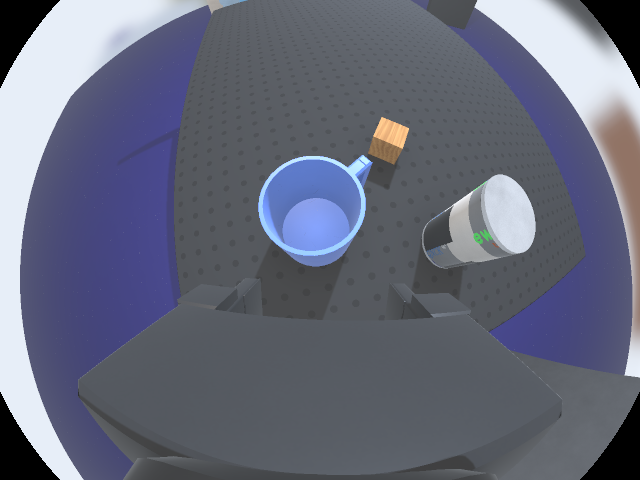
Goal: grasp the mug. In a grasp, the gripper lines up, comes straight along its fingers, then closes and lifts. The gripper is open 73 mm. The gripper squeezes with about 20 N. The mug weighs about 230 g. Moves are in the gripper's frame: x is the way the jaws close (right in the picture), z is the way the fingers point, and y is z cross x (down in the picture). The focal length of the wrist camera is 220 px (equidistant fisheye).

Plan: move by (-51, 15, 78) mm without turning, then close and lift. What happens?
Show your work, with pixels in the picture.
Open fingertips: (235, 276) and (308, 281)
Their height above the table: 40 mm
Way in: clear.
Between the pads: nothing. They close 7 mm to the side of it.
Answer: The fingers miss it, and close on air.

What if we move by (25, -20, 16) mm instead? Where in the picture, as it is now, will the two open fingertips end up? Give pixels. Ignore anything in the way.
(307, 260) and (420, 263)

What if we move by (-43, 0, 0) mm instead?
(199, 290) and (312, 300)
